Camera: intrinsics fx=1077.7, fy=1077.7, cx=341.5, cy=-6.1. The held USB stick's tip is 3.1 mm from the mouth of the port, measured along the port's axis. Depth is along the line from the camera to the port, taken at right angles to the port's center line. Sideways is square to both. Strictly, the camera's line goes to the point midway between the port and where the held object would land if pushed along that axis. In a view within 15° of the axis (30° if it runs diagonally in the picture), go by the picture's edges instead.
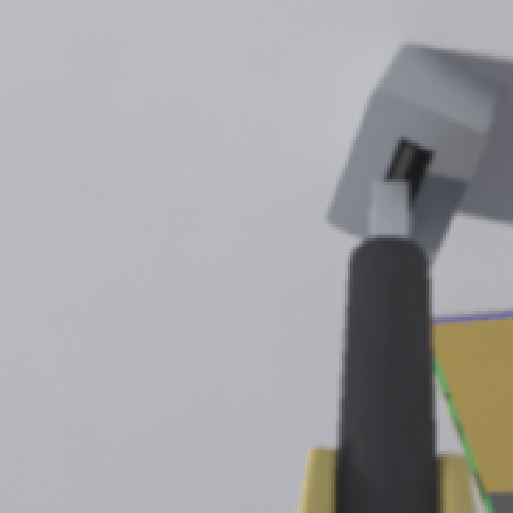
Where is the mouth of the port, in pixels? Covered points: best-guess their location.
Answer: [403, 180]

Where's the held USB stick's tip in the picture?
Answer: [389, 217]

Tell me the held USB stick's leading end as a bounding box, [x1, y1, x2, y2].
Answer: [370, 179, 408, 253]

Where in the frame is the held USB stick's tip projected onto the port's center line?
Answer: [397, 193]

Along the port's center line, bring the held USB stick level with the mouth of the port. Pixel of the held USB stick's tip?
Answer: [395, 204]

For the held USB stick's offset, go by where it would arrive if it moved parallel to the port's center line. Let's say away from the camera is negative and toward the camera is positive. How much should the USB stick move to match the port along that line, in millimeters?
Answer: +4 mm

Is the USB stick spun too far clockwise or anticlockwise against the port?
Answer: anticlockwise

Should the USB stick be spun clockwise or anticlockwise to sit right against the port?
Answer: clockwise

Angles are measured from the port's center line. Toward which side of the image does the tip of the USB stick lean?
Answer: Left

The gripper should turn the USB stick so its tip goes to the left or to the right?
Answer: So the tip goes to the right.
